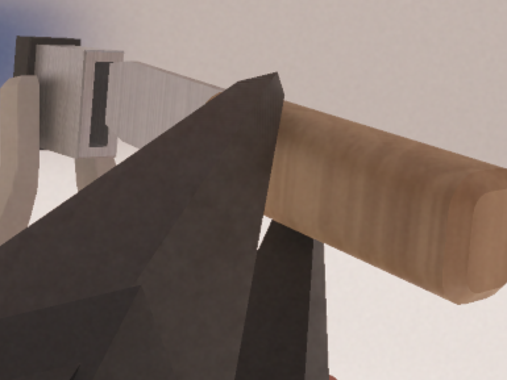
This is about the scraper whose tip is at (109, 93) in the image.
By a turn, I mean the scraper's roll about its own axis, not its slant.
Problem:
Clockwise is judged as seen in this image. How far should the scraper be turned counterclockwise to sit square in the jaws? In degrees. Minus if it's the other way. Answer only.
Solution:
+22

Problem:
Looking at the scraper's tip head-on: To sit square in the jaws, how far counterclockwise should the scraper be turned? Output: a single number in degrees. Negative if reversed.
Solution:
-22

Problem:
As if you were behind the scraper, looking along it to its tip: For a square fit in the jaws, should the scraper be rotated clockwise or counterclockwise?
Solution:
Counterclockwise

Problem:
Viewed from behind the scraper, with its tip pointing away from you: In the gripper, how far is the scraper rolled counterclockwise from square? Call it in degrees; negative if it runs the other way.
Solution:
-22
